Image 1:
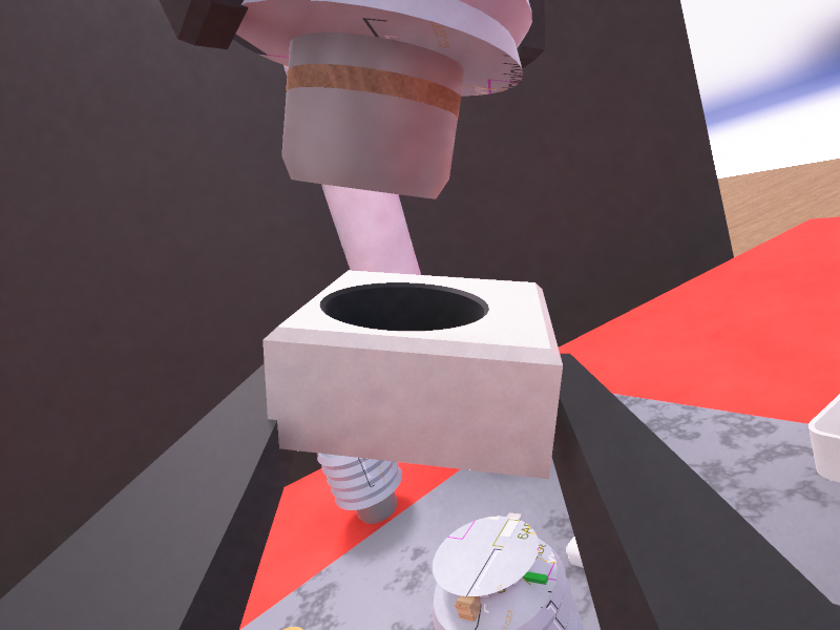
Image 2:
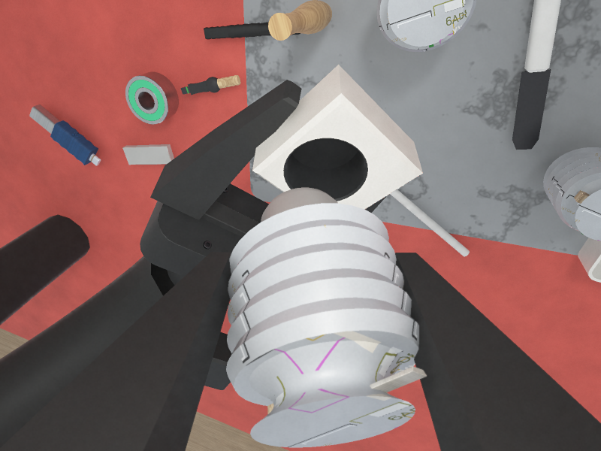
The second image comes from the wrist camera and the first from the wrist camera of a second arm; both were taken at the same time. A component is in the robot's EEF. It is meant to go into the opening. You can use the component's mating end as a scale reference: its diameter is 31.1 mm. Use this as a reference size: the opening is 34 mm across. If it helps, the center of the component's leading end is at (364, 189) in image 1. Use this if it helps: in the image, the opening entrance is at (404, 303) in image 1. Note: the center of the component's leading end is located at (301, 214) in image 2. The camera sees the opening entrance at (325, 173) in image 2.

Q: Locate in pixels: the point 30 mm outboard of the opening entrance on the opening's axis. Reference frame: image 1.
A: (408, 156)
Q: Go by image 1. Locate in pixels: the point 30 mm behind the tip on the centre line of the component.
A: (383, 16)
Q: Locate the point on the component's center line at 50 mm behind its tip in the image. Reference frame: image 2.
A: (319, 335)
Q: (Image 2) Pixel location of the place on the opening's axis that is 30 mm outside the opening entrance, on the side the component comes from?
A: (327, 226)
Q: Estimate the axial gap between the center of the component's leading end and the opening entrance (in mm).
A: 24 mm
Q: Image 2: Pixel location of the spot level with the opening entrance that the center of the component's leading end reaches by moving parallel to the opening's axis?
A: (302, 173)
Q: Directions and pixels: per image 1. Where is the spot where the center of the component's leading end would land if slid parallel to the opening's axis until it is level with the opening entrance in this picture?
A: (365, 310)
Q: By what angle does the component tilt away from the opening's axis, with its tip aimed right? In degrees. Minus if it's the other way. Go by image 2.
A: -7.5
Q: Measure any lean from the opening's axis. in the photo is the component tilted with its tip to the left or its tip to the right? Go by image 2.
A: left
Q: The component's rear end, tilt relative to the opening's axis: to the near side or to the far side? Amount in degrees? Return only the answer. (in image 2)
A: Near side, 0.3°
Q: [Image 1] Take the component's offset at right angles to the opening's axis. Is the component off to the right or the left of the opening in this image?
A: The left
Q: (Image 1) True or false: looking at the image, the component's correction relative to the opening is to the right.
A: True
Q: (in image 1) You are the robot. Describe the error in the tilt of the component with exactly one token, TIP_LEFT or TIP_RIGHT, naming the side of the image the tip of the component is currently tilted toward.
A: TIP_LEFT
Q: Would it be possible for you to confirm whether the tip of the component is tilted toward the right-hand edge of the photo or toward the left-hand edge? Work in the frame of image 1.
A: It is tilted toward the left-hand edge.
